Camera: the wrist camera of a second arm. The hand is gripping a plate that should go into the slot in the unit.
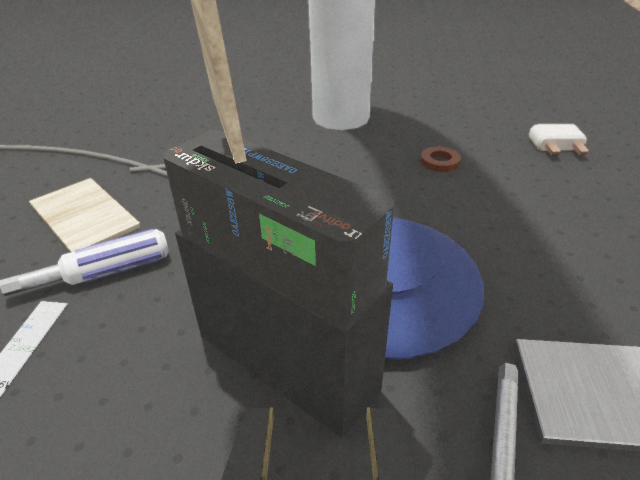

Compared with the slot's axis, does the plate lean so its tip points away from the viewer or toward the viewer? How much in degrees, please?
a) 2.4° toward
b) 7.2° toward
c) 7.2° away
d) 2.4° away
c
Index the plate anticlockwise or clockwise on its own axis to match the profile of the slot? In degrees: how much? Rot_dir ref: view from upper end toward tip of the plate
Anticlockwise, 33.7°
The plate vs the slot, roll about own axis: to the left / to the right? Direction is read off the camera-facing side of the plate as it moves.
Left
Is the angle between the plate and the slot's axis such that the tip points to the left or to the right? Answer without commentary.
Right
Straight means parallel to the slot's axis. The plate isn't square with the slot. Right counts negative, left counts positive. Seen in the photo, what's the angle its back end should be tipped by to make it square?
-3.4°
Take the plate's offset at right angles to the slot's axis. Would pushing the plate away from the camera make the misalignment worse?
Yes
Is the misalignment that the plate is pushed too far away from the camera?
Yes
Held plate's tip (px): (228, 127)
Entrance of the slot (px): (237, 165)
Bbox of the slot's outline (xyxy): [191, 145, 288, 188]
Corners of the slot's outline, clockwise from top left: (191, 150), (201, 145), (288, 182), (278, 188)
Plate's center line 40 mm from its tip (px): (204, 12)
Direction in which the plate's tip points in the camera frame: [0.05, 0.69, 0.72]
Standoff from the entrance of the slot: 13 mm
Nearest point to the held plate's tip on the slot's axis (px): (232, 133)
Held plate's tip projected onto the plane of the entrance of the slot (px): (232, 158)
